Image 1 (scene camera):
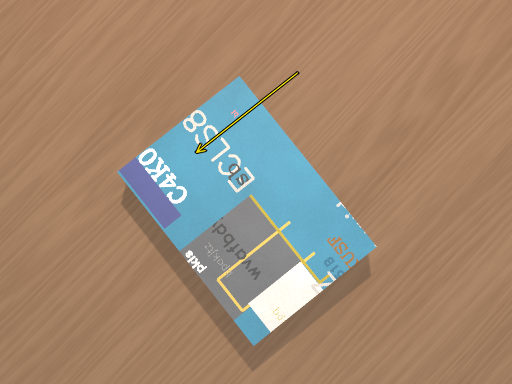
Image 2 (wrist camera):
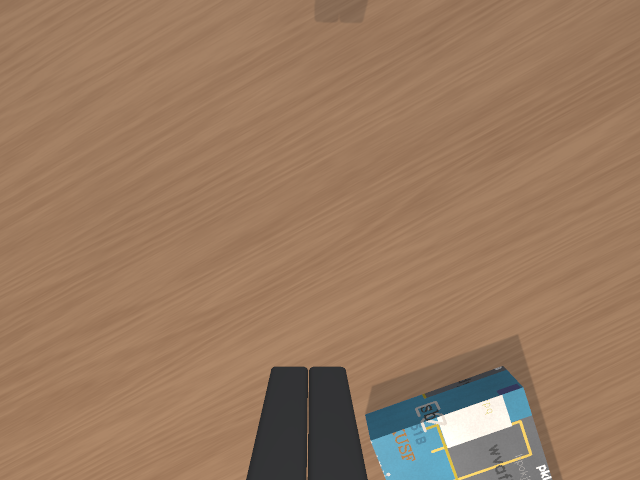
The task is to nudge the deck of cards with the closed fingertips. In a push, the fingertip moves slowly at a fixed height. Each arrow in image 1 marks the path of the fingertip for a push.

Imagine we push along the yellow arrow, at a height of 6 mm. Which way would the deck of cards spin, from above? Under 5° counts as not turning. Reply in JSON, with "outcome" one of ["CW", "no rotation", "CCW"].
{"outcome": "CCW"}

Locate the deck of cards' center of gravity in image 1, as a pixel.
(246, 209)
